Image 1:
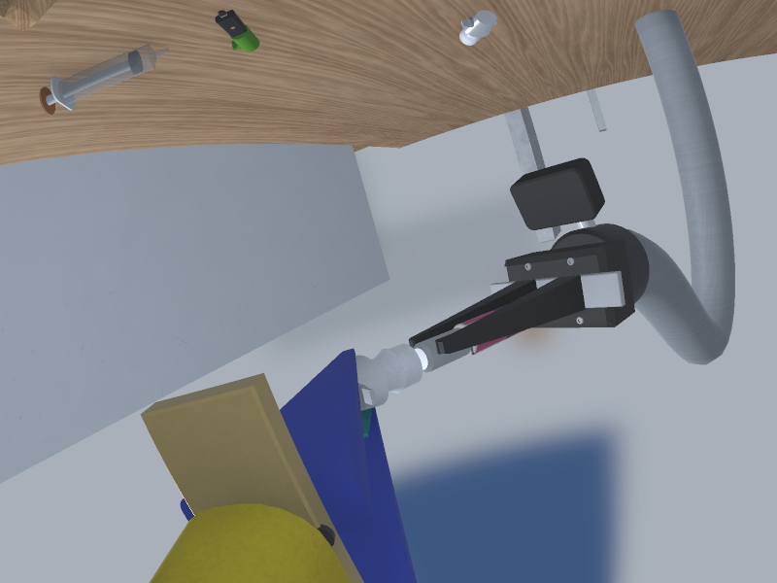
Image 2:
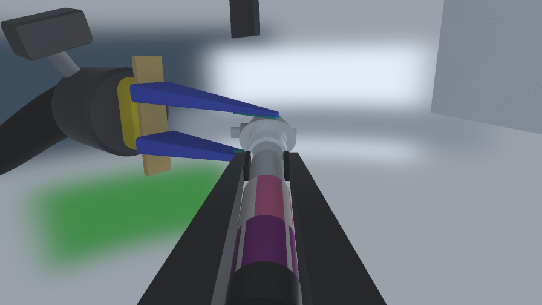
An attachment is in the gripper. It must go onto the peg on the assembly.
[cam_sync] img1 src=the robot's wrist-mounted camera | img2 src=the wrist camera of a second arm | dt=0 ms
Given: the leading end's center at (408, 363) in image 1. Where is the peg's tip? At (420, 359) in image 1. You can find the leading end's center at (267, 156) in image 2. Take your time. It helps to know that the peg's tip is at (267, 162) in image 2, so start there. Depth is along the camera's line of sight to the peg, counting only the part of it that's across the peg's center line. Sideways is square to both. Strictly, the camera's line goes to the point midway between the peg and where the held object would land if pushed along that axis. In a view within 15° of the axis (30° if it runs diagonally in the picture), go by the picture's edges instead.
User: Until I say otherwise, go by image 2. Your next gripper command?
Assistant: It's lined up and straight, so push it straight on.
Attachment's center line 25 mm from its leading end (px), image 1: (363, 381)
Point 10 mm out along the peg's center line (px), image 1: (403, 365)
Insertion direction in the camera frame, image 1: [0.79, -0.22, 0.58]
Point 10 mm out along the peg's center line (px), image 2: (267, 154)
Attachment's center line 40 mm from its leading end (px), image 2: (267, 129)
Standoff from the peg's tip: 0.69 cm
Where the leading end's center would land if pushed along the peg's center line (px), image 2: (267, 162)
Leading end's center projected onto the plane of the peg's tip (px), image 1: (420, 358)

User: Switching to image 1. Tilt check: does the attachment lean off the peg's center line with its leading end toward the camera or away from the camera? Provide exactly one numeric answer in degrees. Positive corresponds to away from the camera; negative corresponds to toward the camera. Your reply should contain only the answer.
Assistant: 0

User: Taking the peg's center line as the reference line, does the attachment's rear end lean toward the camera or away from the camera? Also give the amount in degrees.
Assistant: 0 deg
